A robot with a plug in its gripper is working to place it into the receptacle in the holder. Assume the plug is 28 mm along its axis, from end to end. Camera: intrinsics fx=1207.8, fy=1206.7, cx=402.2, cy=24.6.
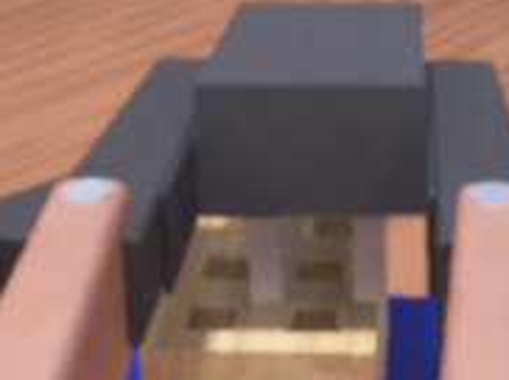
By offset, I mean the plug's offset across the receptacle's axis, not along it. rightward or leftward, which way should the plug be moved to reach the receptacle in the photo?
leftward
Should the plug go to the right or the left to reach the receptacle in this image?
The left
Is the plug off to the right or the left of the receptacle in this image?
The right
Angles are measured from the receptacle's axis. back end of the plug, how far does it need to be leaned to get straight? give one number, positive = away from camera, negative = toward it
-3°
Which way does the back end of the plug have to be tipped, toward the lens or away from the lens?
Toward the lens
